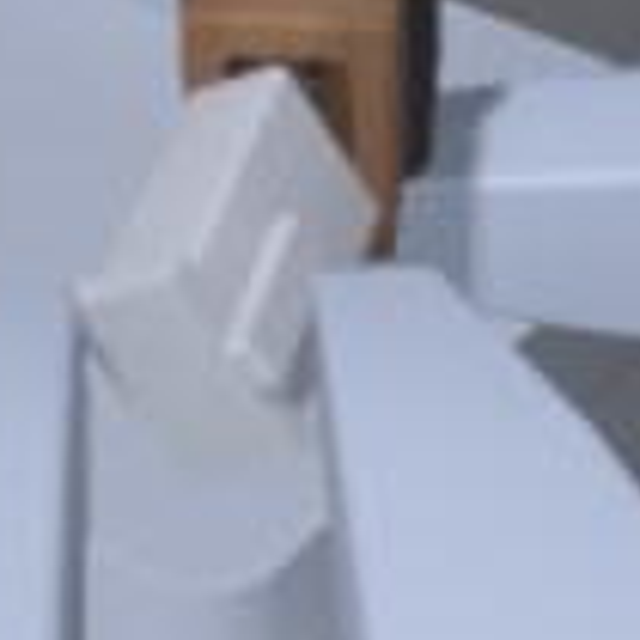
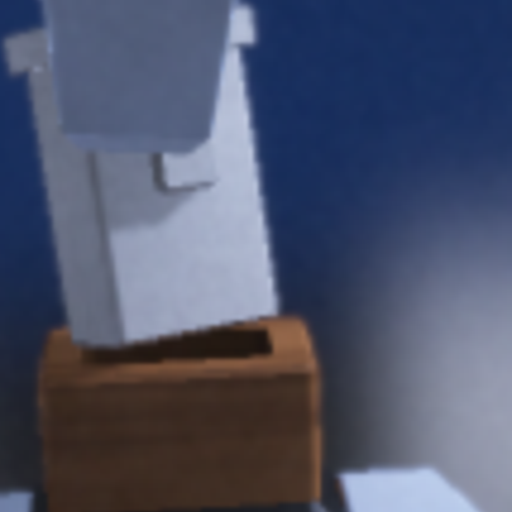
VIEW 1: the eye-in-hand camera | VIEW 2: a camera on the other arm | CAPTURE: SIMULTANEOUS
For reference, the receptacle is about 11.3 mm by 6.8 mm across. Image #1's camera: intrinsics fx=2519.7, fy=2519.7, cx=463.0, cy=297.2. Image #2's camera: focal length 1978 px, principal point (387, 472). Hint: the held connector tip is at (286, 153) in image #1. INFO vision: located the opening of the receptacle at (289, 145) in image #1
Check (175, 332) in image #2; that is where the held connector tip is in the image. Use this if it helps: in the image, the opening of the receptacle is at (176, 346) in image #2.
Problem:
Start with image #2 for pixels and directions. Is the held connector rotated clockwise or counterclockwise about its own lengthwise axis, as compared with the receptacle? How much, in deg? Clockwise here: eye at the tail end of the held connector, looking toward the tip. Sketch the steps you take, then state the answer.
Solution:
Across its tip, its midline runs from (93, 348) to (253, 317)
Matched to the receptacle, that would run from (83, 346) to (266, 319)
So it's rolled about 29° counterclockwise
So: counterclockwise, 29 degrees
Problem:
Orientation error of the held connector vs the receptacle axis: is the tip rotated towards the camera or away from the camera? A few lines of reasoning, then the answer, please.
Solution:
If it were straight, the held connector would be seen about 75° from end-on
It's seen about 85° from end-on
Its tail end leans 85 - 75 = 10° away from the camera, so its tip points towards the camera
So: towards
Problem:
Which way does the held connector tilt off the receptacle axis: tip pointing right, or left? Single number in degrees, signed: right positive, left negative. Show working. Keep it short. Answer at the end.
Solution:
Tip at (175, 332)
10 mm back along its center line: (149, 165)
If it were straight, that would be at (165, 166)
The difference has a component of 16.1 px left
At about 17.19 px/mm, that's 16.1 / 17.19 = 0.9 mm
Its tail end leans asin(0.9 / 10) = 5° that way, so its tip points right
So: 5
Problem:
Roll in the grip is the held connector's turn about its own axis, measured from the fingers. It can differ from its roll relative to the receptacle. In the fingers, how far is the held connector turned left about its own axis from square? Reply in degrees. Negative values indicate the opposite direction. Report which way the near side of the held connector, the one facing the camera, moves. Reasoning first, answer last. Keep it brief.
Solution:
Across its tip, its midline runs from (93, 348) to (253, 317)
Square in the fingers, that would run from (84, 345) to (266, 319)
So it's rolled about 31° right
So: -31
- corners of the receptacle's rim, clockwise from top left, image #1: (223, 54), (351, 60), (353, 232), (231, 227)
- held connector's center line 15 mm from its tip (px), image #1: (203, 341)
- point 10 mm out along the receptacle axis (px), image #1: (270, 255)
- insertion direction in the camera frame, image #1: [0.04, -0.61, 0.79]
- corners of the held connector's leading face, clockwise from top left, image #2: (69, 348), (226, 318), (281, 317), (119, 348)
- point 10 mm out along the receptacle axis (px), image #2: (166, 180)
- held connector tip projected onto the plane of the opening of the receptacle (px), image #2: (176, 345)
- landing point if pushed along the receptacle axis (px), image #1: (287, 145)
